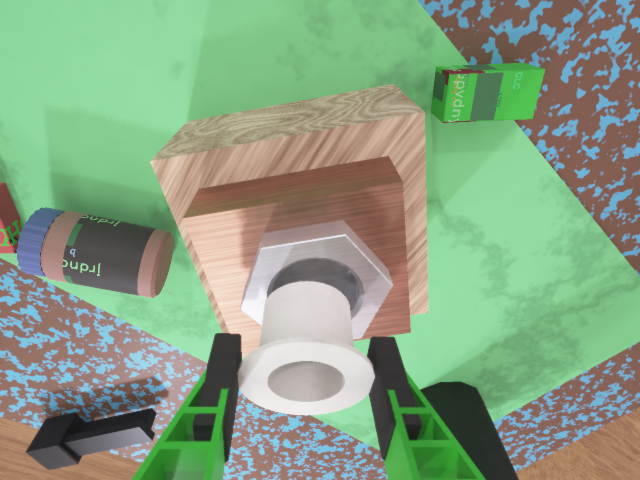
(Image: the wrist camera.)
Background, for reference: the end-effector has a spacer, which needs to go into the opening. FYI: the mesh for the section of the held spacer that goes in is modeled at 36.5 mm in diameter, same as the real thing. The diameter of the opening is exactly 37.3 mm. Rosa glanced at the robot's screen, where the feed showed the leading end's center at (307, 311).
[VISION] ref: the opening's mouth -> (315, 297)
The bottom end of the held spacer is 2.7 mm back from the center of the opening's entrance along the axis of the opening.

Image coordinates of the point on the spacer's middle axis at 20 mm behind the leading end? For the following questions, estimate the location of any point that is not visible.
(306, 352)
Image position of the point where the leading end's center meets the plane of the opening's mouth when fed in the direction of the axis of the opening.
(307, 306)
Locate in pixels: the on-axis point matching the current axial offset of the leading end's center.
(316, 301)
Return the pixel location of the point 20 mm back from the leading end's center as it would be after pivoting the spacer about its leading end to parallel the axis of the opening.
(307, 347)
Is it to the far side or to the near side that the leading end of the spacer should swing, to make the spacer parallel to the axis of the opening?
Far side
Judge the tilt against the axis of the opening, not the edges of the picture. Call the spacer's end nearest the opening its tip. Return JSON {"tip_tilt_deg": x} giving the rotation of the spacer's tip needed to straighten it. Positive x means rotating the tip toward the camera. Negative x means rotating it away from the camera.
{"tip_tilt_deg": -8}
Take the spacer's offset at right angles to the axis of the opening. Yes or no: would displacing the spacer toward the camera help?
Yes
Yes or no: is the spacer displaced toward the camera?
No
